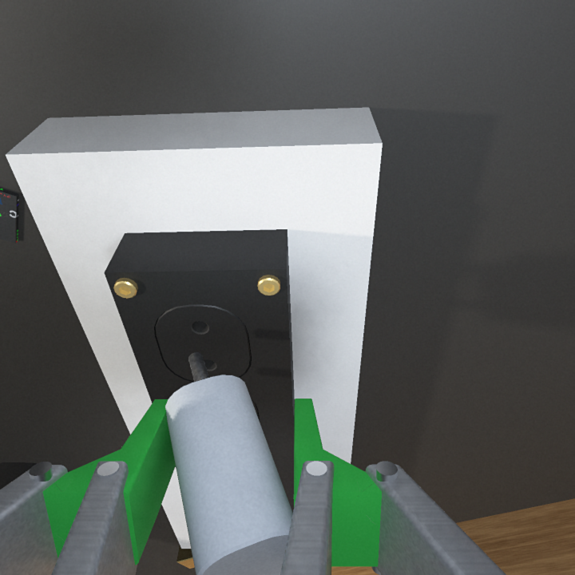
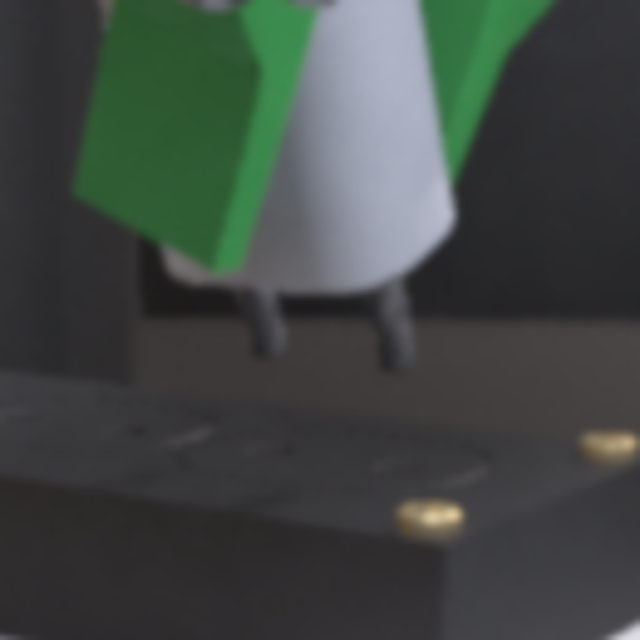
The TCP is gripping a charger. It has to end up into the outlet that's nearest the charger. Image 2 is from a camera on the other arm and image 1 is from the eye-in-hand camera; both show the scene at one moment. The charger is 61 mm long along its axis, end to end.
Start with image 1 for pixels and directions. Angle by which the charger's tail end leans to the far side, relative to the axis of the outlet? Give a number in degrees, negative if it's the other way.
-6
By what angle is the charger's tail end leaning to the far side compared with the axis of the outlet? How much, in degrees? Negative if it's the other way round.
-6
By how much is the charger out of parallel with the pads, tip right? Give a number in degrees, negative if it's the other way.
-21
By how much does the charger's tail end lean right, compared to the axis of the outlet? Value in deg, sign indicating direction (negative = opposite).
20
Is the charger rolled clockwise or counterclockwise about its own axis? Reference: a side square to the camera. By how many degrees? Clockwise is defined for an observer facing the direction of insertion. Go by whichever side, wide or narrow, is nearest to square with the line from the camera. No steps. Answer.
2° clockwise
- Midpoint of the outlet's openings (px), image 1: (204, 347)
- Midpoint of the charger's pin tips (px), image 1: (199, 375)
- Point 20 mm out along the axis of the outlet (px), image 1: (194, 395)
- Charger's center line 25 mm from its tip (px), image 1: (217, 440)
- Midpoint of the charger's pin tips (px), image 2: (332, 360)
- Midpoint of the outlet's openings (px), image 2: (333, 458)
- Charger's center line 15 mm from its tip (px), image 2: (309, 248)
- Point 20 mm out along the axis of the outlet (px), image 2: (335, 297)
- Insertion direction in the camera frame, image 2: [0.02, 0.92, 0.39]
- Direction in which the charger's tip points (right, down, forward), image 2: [0.24, 0.75, 0.62]
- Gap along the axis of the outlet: 0.012 m
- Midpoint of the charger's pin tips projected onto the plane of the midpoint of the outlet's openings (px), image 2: (331, 459)
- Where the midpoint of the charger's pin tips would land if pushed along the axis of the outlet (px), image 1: (205, 347)
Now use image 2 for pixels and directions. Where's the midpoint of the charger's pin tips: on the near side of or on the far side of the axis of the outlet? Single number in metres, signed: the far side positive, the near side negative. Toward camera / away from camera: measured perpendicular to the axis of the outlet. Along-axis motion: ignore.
0.000
